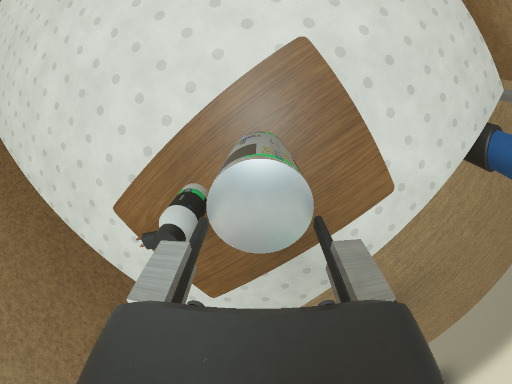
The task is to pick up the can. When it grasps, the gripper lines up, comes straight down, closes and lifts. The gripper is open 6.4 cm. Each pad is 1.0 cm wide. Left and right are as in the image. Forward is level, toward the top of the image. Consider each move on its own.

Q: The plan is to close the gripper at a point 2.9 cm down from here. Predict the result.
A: A finger hits the can on the way in.

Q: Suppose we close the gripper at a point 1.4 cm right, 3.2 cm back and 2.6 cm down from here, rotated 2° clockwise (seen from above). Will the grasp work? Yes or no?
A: No
